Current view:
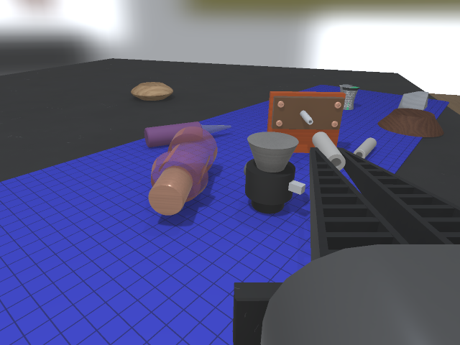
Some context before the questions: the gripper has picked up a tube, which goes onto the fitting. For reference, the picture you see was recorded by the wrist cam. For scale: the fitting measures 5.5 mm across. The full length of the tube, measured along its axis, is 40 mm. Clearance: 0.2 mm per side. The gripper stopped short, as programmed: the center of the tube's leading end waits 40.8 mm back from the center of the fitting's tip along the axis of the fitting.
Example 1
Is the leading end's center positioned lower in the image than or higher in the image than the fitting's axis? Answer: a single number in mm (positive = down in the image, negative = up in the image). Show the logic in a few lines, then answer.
Leading end at (319, 139), fitting at (310, 121)
Gap along the axis ≈ 40.8 mm
Pushed straight on, it lands at (305, 121)
Its miss has a component of 0.3 px up in the image
Scale that way ≈ 1.23 px/mm
Offset = 0.3 / 1.23 = 0.2 mm
Answer: -0.2
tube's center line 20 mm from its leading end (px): (327, 150)
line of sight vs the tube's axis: 24°
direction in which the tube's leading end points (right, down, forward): [0.04, -0.42, 0.91]
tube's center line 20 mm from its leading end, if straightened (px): (328, 150)
